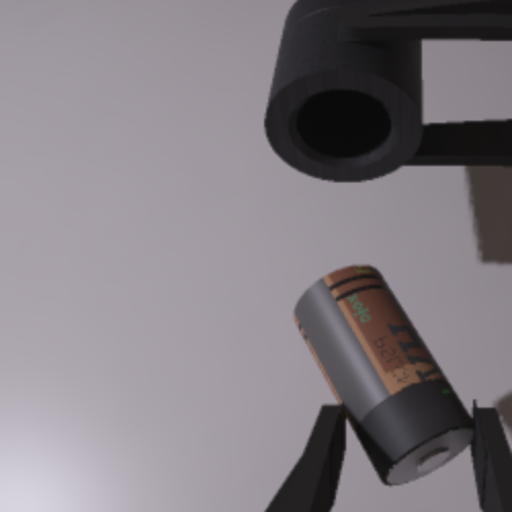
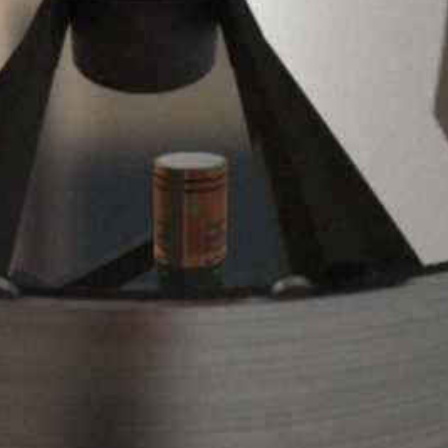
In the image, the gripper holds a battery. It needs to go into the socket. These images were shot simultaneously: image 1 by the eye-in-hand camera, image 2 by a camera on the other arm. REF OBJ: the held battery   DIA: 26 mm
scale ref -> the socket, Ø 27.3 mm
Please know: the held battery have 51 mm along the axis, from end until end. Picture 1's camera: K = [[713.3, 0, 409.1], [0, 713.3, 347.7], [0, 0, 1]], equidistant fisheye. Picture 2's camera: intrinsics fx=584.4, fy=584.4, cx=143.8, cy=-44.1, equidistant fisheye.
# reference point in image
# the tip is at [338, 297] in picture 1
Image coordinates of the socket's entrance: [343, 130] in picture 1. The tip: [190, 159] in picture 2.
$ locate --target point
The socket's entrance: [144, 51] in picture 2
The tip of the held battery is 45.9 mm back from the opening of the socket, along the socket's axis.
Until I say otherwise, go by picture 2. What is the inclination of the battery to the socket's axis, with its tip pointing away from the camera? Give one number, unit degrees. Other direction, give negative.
29

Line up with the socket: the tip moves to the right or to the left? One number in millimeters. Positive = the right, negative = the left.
-16.4

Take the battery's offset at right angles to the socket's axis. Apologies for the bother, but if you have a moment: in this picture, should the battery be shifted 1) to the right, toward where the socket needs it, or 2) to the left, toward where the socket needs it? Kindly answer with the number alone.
2
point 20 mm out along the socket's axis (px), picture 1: [338, 182]
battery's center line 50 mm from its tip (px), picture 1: [431, 457]
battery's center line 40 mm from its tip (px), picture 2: [189, 261]
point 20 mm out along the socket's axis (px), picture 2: [144, 102]
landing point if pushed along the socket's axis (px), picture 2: [196, 51]
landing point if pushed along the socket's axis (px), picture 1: [347, 169]
